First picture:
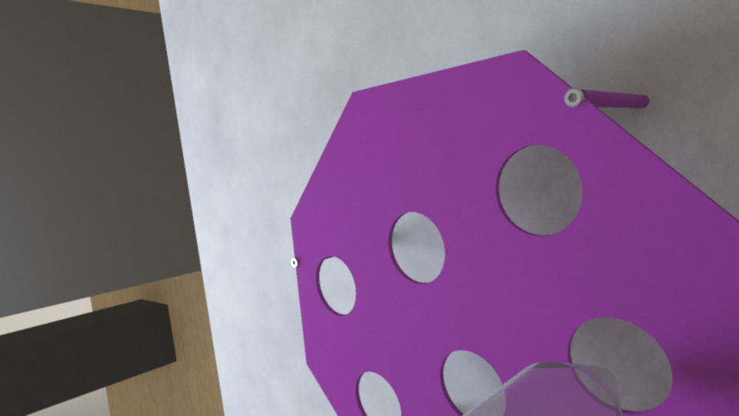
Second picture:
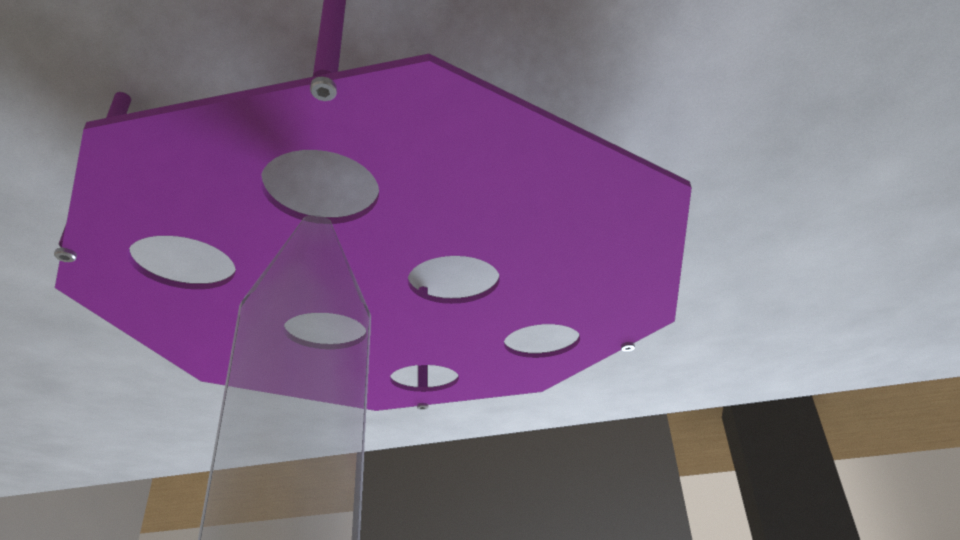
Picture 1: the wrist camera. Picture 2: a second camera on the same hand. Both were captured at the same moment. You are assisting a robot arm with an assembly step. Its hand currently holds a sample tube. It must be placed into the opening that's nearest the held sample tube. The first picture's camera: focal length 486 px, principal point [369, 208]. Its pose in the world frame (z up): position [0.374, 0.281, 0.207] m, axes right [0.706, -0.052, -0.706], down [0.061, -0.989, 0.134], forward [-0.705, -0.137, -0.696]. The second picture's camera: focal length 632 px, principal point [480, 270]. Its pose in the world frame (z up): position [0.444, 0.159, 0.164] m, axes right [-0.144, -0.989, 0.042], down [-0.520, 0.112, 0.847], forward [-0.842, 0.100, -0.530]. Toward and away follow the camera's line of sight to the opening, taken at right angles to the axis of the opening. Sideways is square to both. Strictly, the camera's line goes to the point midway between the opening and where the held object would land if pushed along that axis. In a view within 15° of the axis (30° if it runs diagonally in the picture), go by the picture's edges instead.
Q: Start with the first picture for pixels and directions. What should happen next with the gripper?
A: It's lined up and straight, so guide it straight in.
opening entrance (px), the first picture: [616, 365]
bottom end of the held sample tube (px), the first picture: [602, 378]
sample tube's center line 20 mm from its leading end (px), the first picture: [573, 409]
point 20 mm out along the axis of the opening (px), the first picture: [589, 392]
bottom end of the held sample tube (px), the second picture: [316, 223]
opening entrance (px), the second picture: [320, 189]
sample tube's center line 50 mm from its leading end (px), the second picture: [294, 425]
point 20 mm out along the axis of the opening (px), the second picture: [312, 256]
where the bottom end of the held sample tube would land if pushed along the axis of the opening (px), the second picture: [320, 190]
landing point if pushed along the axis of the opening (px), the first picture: [615, 365]
